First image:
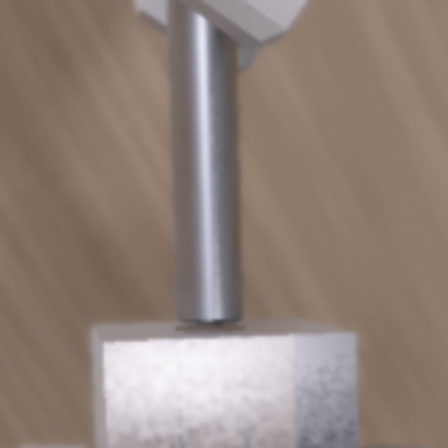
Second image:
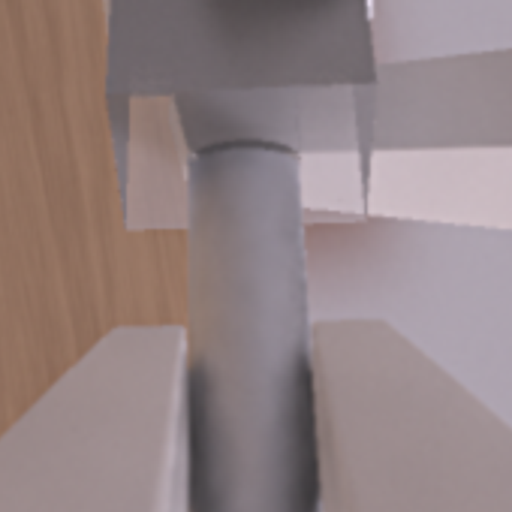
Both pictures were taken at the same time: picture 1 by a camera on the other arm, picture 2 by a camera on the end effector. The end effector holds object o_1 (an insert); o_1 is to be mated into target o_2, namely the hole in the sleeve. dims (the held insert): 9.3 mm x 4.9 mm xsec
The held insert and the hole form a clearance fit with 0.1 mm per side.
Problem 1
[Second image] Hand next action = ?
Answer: It's lined up and straight, so slide it straight in.
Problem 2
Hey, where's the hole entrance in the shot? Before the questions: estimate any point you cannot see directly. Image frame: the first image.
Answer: (210, 328)
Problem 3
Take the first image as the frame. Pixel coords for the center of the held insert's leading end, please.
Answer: (210, 321)
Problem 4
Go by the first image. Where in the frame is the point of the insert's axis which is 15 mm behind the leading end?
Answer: (204, 114)
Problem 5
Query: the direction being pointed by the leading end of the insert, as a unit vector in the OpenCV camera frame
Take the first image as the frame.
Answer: [0.03, 0.99, 0.14]
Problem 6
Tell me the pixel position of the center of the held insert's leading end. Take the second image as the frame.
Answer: (243, 166)
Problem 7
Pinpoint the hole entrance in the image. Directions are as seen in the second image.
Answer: (243, 161)
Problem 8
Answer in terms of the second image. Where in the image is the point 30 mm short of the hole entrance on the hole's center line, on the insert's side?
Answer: (254, 479)
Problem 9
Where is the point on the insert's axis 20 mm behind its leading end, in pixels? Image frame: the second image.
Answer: (249, 366)
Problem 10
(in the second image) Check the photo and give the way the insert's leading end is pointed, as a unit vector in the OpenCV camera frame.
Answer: [-0.01, -0.81, 0.59]
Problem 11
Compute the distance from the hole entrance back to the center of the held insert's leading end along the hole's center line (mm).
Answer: 0.5
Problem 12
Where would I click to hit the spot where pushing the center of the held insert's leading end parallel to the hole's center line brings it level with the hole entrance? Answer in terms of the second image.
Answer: (243, 161)
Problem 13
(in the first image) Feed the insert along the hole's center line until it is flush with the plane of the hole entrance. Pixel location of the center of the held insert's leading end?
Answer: (210, 328)
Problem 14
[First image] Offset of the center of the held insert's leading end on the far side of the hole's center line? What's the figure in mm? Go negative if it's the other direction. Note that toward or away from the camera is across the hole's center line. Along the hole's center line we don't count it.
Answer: 0.0
